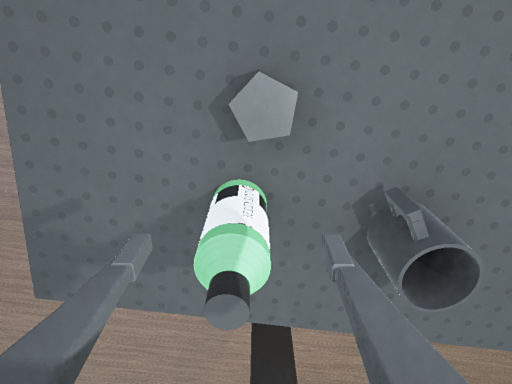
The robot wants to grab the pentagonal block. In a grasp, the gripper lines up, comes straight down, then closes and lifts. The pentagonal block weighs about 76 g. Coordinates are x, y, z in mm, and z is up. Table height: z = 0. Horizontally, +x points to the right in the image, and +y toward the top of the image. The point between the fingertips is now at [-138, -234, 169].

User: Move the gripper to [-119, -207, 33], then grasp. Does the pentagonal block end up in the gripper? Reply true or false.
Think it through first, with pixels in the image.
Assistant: Open fingertips: [218, 128] and [315, 128]
Their height above the table: 33 mm
Way in: clear.
The fingers overlap it by 8 mm from their tips.
Width at the pads: 41 mm
Once gripped, the pads press on it about 20° from head-on.
Weight: about 76 g
Center of mass: [264, 106], 17 mm horizontally from the middle of where it's gripped
The pads can hold that.
Answer: true

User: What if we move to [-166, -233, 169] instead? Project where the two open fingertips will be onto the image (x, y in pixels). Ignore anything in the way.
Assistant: [92, 238] and [262, 239]

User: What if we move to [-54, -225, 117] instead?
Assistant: [307, 186] and [439, 186]

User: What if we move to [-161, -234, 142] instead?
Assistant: [125, 216] and [270, 216]

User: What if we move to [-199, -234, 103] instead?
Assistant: [91, 189] and [213, 190]

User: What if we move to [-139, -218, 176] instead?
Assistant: [139, 220] and [323, 221]

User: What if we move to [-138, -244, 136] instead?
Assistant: [169, 227] and [308, 227]

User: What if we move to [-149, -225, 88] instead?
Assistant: [168, 170] and [285, 170]

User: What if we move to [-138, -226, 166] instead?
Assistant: [151, 225] and [321, 225]
